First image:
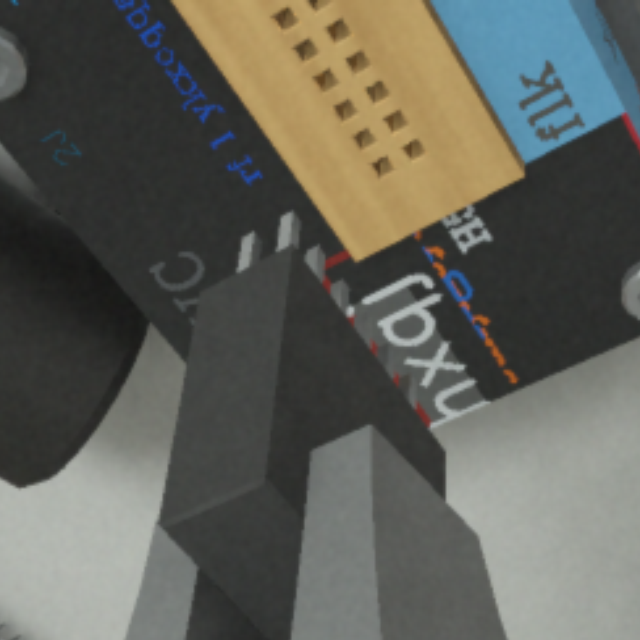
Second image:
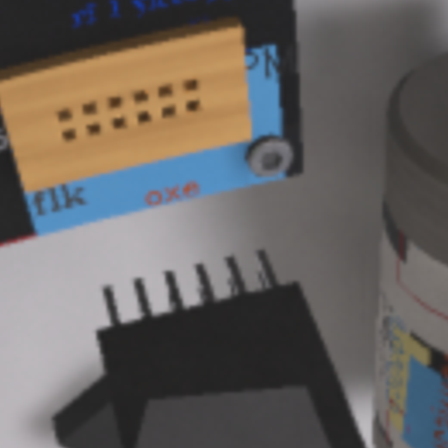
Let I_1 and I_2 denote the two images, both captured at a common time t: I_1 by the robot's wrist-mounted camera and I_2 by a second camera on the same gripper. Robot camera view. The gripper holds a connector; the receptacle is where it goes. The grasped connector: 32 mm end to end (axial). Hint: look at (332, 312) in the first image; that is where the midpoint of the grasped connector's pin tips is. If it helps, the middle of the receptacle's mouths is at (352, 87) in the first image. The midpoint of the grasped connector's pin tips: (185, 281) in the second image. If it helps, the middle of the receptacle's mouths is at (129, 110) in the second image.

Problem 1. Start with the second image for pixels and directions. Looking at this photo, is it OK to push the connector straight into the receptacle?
Yes. It's lined up and straight, so slide it straight in.
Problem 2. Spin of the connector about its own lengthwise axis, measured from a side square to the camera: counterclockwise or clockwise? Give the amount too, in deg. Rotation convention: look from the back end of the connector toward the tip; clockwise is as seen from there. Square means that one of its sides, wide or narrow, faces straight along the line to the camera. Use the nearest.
Clockwise, 6 degrees
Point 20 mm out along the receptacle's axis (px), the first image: (341, 204)
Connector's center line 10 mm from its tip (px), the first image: (326, 393)
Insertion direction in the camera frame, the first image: [0.08, -0.74, 0.67]
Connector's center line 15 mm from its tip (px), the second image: (216, 379)
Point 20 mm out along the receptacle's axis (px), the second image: (158, 198)
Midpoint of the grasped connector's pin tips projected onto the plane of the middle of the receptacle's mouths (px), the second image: (128, 110)
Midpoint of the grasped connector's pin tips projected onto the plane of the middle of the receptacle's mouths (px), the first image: (352, 88)
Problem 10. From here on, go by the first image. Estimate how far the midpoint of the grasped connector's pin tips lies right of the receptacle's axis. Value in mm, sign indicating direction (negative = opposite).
0
